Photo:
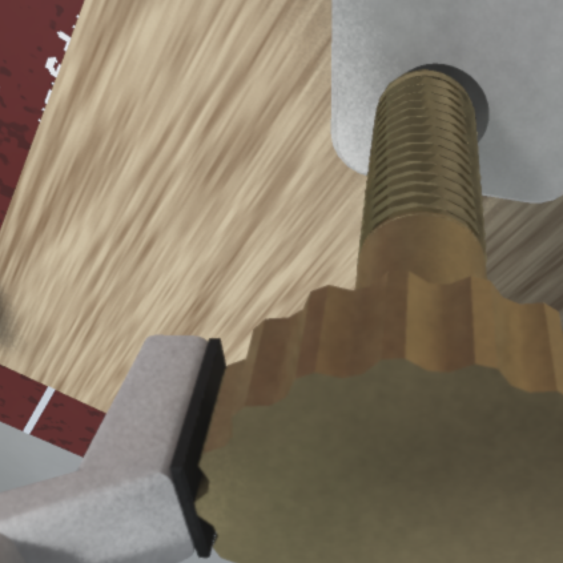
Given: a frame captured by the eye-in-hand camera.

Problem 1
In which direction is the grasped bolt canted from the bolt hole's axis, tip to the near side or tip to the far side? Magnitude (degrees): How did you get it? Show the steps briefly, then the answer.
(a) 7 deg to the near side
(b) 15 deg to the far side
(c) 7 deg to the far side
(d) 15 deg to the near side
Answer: If it were straight, the grasped bolt would be seen about 32° from end-on
It's seen about 25° from end-on
Its rear end leans 32 - 25 = 7° to the near side, so its tip points to the far side
So: c
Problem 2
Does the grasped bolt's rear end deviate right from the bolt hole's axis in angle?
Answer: yes
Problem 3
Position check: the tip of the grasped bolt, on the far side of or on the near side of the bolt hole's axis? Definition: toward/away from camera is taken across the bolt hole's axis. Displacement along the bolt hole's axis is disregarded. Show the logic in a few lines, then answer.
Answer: Tip at (425, 118), bolt hole at (438, 113)
Gap along the axis ≈ 5.7 mm
Pushed straight in, it lands at (428, 103)
Its miss has a component of 7.7 px to the near side
Scale that way ≈ 4.6 px/mm
Offset = 7.7 / 4.6 = 1.7 mm
So: near side
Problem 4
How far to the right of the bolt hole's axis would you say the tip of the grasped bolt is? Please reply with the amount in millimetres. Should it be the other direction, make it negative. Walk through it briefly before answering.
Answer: Tip at (425, 118), bolt hole at (438, 113)
Gap along the axis ≈ 5.7 mm
Pushed straight in, it lands at (428, 103)
Its miss has a component of 11.5 px left
Scale that way ≈ 5.01 px/mm
Offset = 11.5 / 5.01 = 2.3 mm
So: -2.3
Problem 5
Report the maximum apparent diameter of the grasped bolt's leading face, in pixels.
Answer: 93 px
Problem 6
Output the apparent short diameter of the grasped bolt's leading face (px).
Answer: 90 px
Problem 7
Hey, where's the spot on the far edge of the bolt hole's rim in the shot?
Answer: (428, 156)
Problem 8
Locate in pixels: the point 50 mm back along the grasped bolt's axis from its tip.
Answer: (422, 268)
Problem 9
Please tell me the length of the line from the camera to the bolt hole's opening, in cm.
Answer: 17.2 cm
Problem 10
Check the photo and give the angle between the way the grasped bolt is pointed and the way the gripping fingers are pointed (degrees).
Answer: 0 deg
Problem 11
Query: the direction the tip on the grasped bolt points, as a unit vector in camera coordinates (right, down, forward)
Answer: [0.01, -0.72, 0.69]
